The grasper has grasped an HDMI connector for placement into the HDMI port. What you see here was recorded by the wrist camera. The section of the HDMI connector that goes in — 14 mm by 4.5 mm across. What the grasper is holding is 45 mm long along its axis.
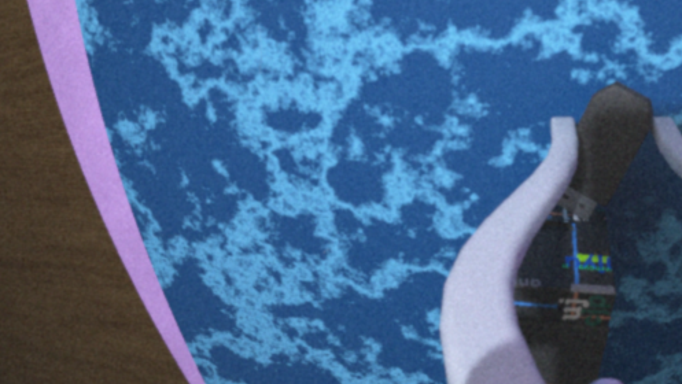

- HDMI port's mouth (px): [552, 225]
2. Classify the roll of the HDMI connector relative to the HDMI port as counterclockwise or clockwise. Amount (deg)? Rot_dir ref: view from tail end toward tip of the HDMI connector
Clockwise, 19°
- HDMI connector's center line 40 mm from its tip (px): [624, 106]
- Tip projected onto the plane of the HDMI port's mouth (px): [567, 225]
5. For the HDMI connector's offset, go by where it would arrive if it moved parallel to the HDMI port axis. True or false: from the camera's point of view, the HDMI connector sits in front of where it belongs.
False
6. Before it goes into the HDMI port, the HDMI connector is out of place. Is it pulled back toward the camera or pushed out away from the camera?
Pushed out
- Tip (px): [570, 208]
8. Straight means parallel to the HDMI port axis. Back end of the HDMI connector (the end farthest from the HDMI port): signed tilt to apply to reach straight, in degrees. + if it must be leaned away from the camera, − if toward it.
-6°
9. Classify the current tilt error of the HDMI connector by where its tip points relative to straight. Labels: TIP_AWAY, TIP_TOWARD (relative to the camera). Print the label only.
TIP_TOWARD
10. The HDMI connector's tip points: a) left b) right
a
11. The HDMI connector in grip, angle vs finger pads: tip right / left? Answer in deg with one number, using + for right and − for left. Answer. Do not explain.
-24
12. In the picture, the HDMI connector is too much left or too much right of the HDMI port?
Too much right
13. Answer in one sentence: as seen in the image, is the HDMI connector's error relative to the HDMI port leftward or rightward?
Its error is rightward.
